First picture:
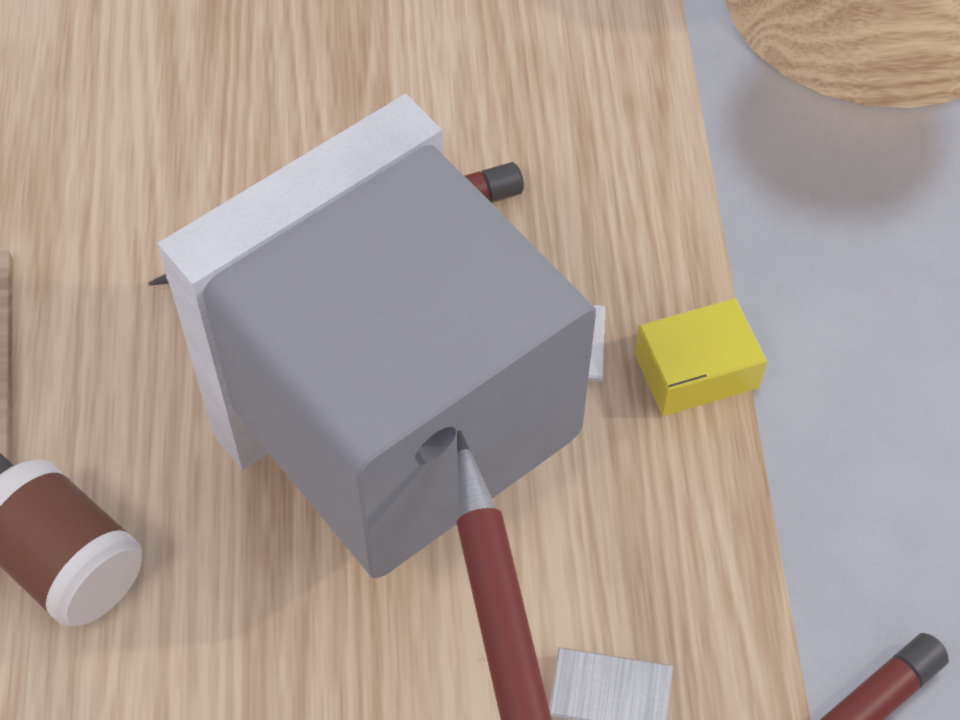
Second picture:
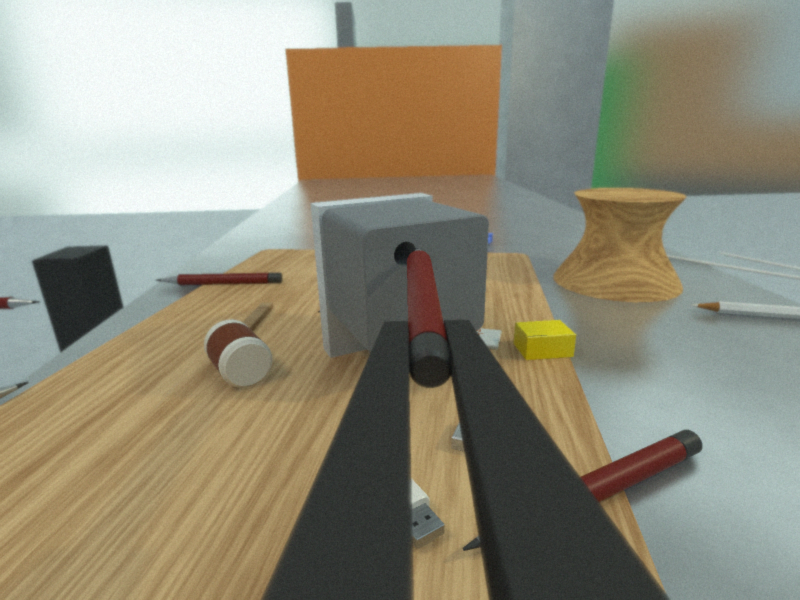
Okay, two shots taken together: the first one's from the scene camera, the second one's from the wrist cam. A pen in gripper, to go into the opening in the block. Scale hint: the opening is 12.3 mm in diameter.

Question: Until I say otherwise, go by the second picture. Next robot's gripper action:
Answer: Swing the pen's back end 13 degrees up in the image and 24 degrees away from the camera, pivoting on its leading end. Move the pen 5 mm down in the image and 4 mm toward the camera. Then push it straight in.
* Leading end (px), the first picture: [459, 431]
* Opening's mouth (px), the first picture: [435, 446]
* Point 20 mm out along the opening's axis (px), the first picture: [489, 506]
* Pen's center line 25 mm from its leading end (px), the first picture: [481, 527]
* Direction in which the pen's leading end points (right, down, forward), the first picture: [-0.21, -0.84, 0.51]
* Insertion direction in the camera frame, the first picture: [-0.62, -0.67, 0.40]
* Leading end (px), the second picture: [417, 249]
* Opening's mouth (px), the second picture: [405, 254]
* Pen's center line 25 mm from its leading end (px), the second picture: [419, 263]
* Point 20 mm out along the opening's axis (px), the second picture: [425, 264]
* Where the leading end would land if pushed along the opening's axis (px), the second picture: [416, 248]
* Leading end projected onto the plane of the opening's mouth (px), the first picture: [455, 427]

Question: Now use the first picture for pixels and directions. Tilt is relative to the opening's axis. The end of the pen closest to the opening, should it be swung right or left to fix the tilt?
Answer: It should be swung left.

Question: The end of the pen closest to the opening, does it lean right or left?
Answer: It leans right.

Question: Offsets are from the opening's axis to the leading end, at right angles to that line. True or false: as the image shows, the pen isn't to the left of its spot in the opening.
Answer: True
